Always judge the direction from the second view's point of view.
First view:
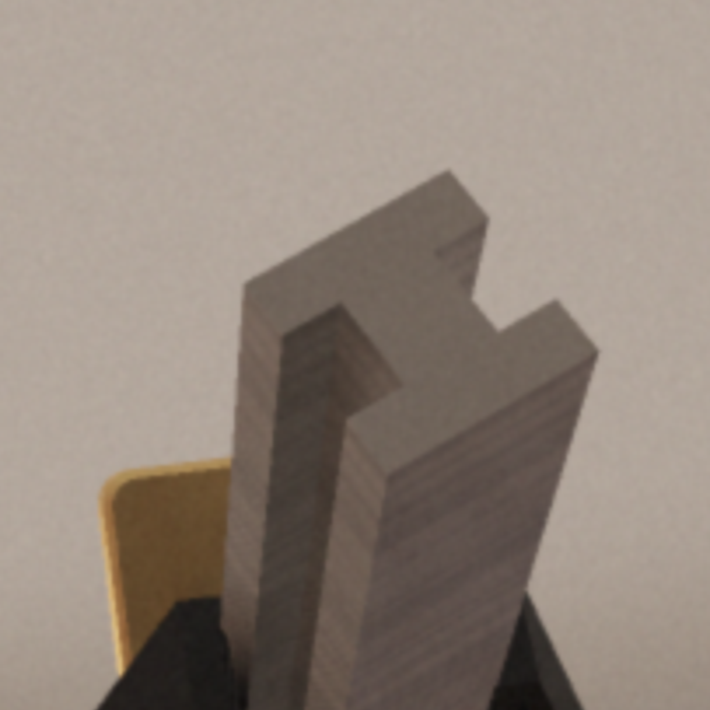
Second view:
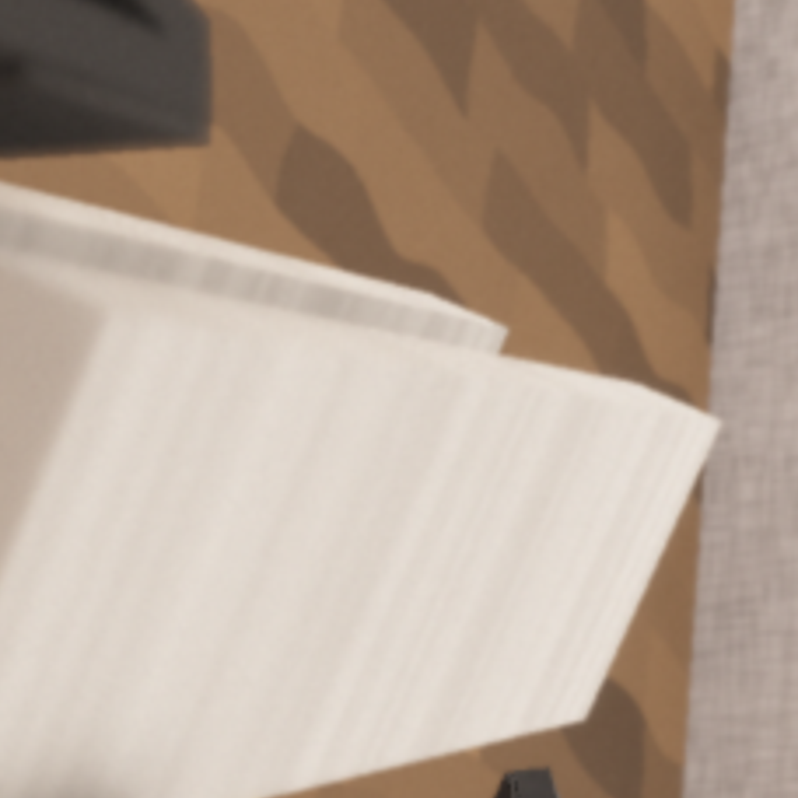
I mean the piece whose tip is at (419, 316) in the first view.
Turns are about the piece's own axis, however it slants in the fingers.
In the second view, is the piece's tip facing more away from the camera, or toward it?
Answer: Away
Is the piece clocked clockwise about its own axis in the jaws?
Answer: Yes
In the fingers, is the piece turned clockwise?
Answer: Yes
